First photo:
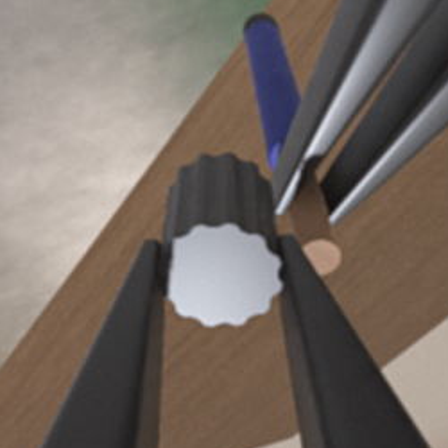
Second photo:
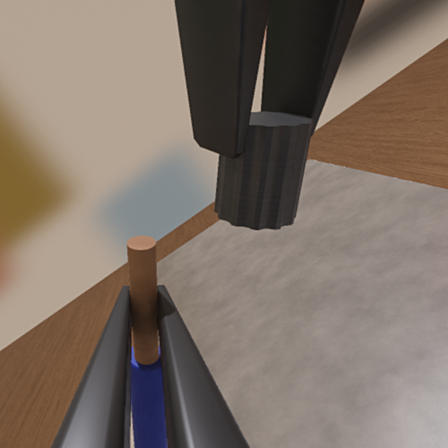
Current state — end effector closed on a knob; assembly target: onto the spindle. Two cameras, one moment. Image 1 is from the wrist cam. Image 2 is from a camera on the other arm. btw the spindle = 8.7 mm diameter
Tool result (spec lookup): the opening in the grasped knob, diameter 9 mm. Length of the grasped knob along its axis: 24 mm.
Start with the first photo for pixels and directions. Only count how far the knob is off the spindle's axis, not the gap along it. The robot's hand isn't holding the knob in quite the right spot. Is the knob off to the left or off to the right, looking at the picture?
It's off to the left.
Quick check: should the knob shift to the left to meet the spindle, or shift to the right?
It should shift to the right.
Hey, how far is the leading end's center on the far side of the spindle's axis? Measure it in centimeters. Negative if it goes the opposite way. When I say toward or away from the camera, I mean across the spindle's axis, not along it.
-2.5
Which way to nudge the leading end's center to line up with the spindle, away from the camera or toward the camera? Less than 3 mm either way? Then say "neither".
away
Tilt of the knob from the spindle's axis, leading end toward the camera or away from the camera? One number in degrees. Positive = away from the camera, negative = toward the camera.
0.6
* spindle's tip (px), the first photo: (319,257)
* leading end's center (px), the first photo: (220,198)
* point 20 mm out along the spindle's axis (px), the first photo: (336,321)
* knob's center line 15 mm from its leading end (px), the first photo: (219,245)
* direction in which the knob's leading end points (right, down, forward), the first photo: [0.09, -0.39, 0.92]
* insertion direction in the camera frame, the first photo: [0.05, -0.39, 0.92]
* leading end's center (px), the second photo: (253,213)
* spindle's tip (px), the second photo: (141,242)
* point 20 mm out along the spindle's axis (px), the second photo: (138,178)
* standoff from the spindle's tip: 1.2 cm
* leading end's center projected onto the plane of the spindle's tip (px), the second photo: (249,255)
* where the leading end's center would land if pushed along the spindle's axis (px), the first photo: (218,166)
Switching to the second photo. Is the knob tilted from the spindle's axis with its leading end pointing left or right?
left
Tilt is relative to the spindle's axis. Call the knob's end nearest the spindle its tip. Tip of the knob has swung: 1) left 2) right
1
